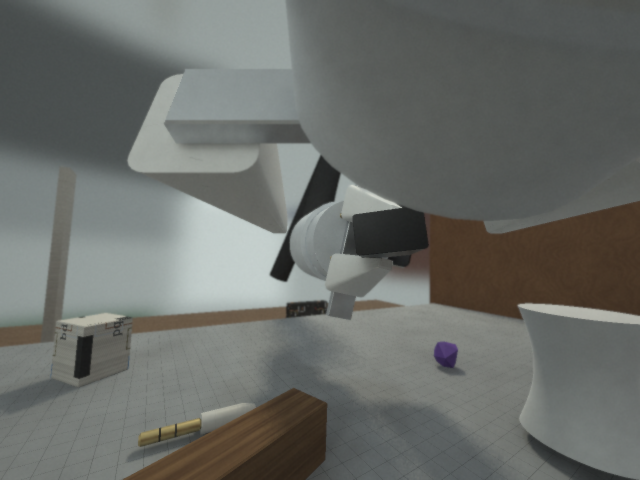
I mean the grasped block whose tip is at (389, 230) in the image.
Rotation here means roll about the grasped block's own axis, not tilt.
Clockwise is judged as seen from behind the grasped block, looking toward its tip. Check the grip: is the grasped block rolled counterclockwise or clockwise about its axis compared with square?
Clockwise

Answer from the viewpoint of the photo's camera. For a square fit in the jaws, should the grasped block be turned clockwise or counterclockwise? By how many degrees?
Clockwise, 18°
